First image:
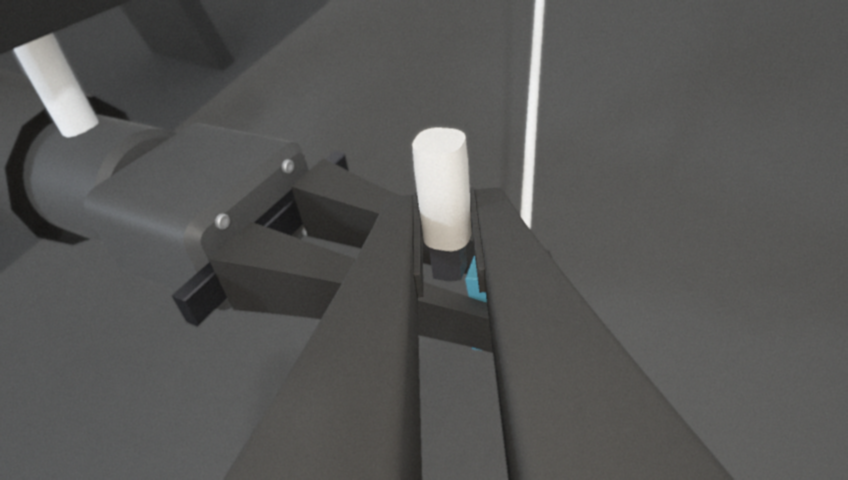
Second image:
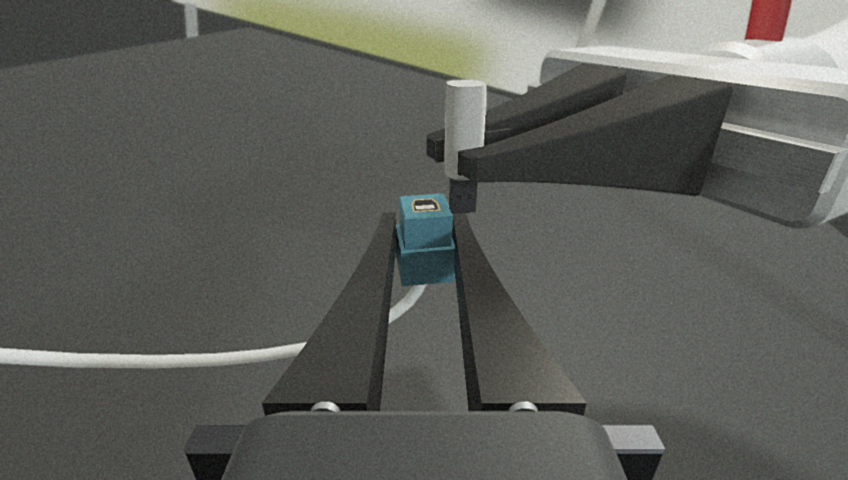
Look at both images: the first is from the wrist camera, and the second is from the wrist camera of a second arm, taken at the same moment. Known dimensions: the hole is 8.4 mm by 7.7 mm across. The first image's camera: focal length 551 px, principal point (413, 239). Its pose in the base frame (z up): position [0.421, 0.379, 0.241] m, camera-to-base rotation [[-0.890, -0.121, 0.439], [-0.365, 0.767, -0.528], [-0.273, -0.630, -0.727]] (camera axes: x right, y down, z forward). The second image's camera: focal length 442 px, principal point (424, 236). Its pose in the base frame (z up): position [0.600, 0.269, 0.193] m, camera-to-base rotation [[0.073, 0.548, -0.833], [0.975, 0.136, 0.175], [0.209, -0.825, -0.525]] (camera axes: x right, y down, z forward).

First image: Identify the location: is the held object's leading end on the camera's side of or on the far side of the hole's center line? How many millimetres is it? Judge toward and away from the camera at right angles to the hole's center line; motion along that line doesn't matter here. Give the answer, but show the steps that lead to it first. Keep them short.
The first image: tip at (450, 271), hole at (501, 259)
The second image: tip at (461, 208), hole at (425, 205)
Let g be the gap along the axis, d the offset away from the first image's camera, and s the offset to the right in the first image
s ≈ -13.7 mm
In the first image it looks -1.4 mm out along the axis: 0.75 g + 0.66 d + 0.04 s = -1.4
In the second image it looks -1.0 mm out along the axis: 0.87 g - 0.25 d + 0.42 s = -1.0
Solving: g = 3.8 mm, d = -5.7 mm
Final answer: 5.7 mm to the camera's side
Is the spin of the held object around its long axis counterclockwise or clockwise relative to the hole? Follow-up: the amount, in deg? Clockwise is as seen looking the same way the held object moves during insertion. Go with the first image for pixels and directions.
1° clockwise
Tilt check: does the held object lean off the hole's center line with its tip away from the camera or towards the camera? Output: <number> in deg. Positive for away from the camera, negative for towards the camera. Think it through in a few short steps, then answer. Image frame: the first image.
Tip at (450, 271)
30 mm back along its center line: (442, 176)
If it were straight, that would be at (430, 176)
The difference has a component of 2.2 px towards the camera
At about 2.3 px/mm, that's 2.2 / 2.3 = 1.0 mm
Its rear end leans asin(1.0 / 30) = 2° that way, so its tip points away from the camera
Final answer: 2
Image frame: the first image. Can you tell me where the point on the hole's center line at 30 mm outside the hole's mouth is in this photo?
(488, 166)
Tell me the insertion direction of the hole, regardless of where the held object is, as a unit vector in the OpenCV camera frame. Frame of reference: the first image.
[0.20, 0.77, 0.61]
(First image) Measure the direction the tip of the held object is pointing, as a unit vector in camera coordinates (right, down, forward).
[0.11, 0.76, 0.64]
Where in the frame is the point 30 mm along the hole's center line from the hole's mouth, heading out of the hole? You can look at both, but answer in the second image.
(426, 121)
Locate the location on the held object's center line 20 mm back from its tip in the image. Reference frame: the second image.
(463, 149)
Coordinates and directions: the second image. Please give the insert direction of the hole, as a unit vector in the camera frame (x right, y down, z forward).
[-0.01, 0.84, 0.55]
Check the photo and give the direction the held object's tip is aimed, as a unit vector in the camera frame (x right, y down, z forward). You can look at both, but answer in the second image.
[0.00, 0.88, 0.47]
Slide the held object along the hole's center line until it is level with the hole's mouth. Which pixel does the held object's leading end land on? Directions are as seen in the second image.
(460, 218)
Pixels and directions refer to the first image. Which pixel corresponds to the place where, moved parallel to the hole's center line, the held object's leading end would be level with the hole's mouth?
(453, 281)
